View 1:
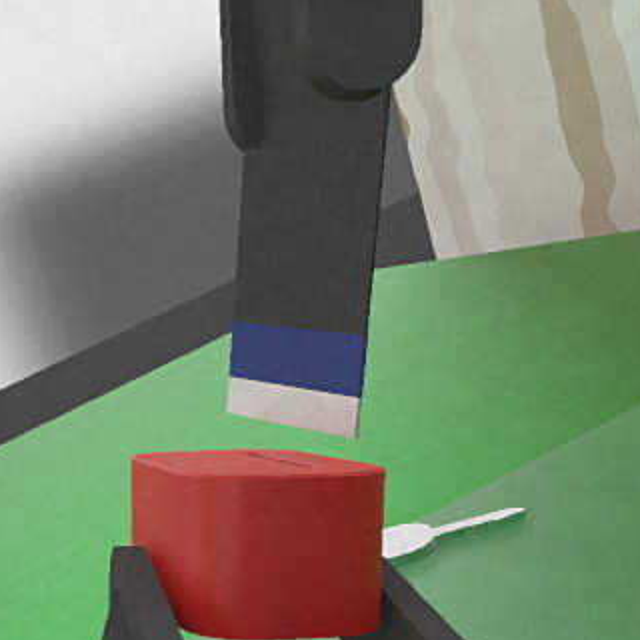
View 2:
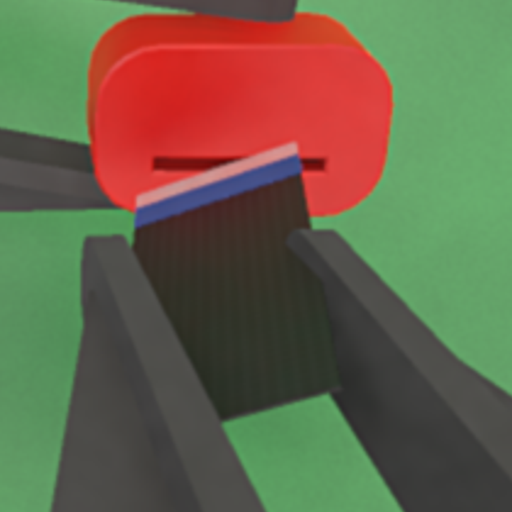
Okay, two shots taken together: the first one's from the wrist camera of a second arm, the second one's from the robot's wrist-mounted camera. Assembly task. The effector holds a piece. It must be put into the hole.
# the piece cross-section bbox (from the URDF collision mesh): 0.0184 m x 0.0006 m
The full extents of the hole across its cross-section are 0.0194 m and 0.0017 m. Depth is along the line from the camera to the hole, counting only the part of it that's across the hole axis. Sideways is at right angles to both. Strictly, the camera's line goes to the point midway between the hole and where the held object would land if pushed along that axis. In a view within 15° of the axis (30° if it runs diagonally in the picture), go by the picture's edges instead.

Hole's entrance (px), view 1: (282, 459)
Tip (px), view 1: (288, 424)
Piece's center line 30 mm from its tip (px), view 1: (312, 118)
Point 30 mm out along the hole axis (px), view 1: (289, 170)
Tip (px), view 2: (215, 171)
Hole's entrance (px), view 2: (239, 165)
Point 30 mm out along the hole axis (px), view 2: (287, 268)
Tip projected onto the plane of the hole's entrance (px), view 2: (210, 160)
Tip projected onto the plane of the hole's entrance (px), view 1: (287, 461)

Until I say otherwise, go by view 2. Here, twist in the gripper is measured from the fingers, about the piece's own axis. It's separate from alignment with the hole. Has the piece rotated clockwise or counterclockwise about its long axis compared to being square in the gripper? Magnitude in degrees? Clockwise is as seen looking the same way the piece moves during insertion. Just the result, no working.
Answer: Counterclockwise, 23.5°

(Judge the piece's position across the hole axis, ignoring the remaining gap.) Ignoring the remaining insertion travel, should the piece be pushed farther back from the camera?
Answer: Yes.

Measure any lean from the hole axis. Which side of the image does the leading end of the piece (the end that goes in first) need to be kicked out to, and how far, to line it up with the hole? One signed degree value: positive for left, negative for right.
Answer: 6.6°

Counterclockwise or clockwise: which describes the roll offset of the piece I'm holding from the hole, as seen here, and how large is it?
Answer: Counterclockwise, 23.5°.

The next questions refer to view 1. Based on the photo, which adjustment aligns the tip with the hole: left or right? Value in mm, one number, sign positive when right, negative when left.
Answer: -0.6
